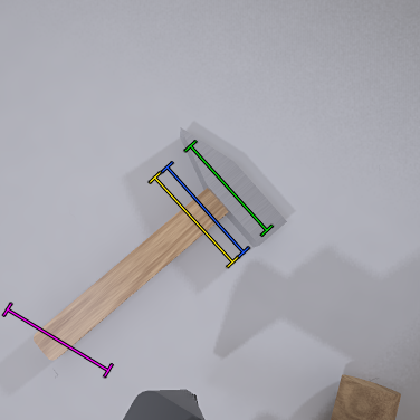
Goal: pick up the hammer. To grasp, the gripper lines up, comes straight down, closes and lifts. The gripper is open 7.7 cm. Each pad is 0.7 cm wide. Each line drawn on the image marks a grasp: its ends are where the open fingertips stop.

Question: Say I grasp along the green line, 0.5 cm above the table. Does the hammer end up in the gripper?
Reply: No
